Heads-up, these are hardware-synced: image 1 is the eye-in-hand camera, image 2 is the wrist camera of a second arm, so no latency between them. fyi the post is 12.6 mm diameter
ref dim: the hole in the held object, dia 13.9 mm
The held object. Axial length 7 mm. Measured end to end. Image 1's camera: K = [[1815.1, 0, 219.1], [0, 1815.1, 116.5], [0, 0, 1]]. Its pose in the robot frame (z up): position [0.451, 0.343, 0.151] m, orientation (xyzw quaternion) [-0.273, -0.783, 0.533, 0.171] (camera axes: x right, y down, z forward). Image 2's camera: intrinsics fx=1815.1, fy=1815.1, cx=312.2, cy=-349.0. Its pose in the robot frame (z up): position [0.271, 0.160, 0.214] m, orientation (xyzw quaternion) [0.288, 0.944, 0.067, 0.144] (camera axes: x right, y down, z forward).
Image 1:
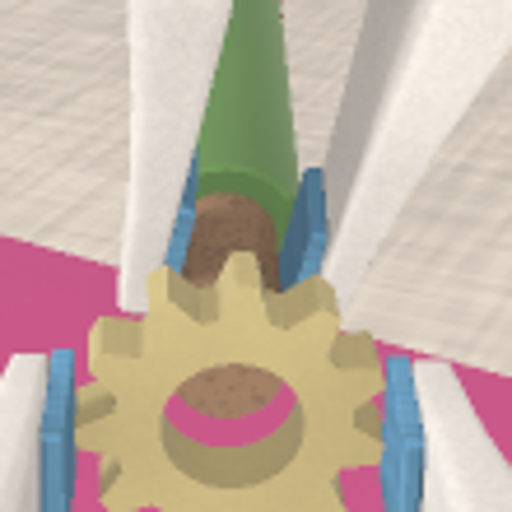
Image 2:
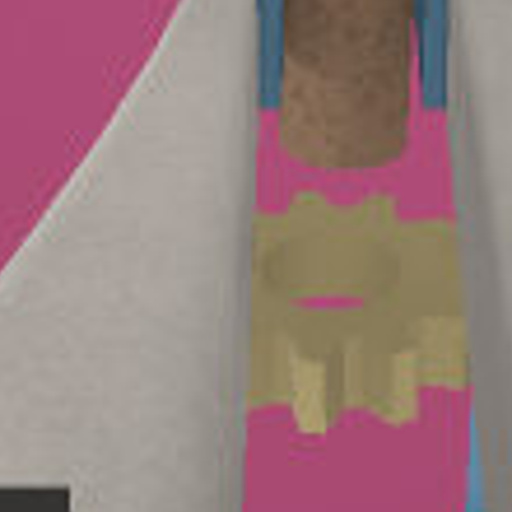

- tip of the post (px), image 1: (227,367)
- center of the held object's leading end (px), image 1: (228,387)
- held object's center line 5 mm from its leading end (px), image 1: (231,414)
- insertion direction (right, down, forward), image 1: [0.00, -0.38, 0.92]
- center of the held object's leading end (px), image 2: (330,269)
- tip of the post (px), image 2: (343,138)
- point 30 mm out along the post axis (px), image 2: (333,406)
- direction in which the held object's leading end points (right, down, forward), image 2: [-0.01, -0.98, -0.22]
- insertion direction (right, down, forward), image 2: [0.03, -0.97, -0.23]
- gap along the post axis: 11.6 mm
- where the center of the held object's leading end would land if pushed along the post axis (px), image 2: (334,160)
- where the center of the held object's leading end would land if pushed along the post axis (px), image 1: (227,330)
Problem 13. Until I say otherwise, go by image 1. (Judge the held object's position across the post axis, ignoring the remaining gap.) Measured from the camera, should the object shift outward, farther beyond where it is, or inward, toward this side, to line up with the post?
Outward
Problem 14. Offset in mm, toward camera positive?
4.4 mm
